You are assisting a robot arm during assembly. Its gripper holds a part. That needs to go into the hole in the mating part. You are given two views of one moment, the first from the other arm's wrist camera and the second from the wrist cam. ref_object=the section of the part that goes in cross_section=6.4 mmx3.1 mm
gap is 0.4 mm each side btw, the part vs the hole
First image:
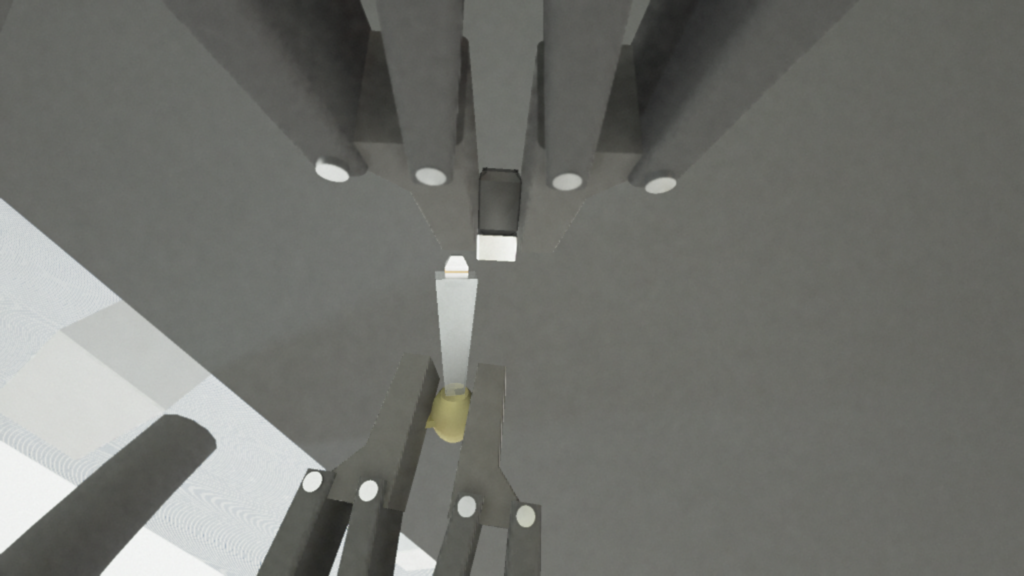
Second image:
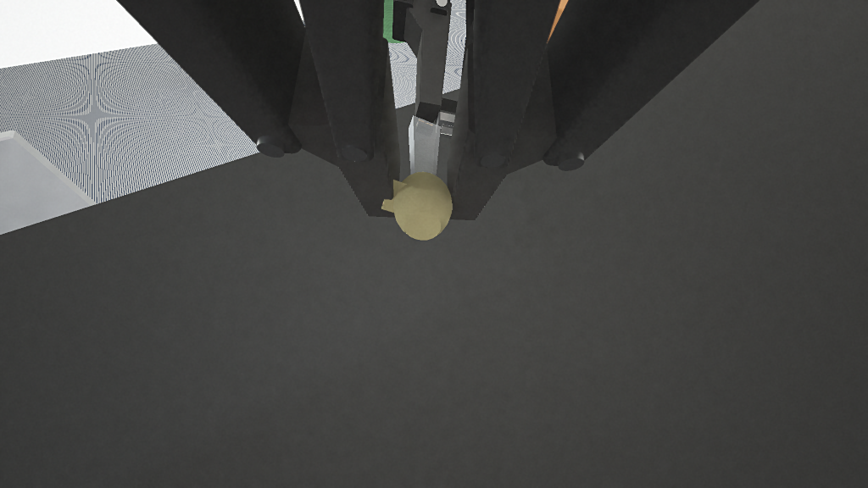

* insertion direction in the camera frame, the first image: [0.08, -0.86, -0.51]

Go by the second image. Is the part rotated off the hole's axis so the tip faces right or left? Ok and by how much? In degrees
left, 1 degree

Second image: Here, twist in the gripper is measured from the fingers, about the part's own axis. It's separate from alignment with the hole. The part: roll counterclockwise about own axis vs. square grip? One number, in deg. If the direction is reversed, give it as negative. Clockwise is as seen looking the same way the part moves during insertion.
-19
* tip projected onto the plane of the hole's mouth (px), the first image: (456, 254)

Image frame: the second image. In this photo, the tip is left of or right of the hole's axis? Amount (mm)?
left, 10.7 mm

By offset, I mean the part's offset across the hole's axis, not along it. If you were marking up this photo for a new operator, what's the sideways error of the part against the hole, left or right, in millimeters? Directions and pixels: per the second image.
Left, 10.7 mm
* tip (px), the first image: (456, 255)

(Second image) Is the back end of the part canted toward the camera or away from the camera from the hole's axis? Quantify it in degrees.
toward, 6 degrees

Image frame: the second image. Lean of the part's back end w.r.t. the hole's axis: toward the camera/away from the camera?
toward
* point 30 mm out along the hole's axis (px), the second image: (452, 171)
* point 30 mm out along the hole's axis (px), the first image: (491, 335)
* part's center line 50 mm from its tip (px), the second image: (423, 185)
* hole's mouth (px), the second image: (449, 130)
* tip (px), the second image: (424, 121)
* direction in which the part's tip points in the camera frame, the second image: [-0.01, -0.68, 0.73]
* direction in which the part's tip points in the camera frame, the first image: [0.08, -0.90, -0.42]

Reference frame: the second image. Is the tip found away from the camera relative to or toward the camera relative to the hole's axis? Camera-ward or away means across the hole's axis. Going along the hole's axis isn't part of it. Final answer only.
toward

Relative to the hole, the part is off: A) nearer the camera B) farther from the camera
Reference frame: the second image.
A
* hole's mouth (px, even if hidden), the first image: (496, 254)
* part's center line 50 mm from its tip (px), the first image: (454, 391)
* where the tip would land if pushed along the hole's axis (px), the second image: (424, 121)

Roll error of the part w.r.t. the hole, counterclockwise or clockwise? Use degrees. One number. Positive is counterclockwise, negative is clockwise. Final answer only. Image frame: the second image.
-9

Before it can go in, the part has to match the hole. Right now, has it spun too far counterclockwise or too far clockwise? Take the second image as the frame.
clockwise
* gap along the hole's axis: 0.2 mm
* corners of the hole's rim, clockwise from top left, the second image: (442, 124), (458, 127), (456, 136), (440, 132)

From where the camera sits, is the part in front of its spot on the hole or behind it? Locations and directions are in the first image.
in front

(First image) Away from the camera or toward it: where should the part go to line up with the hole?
Away from it
